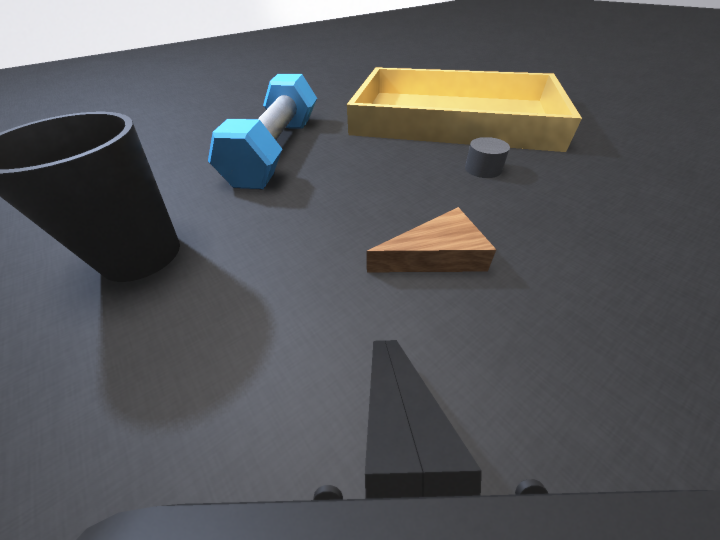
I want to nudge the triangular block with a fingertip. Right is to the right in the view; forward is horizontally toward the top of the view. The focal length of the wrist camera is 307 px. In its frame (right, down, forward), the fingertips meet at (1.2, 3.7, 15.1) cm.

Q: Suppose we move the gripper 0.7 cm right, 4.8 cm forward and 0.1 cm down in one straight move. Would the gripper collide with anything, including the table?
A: No.
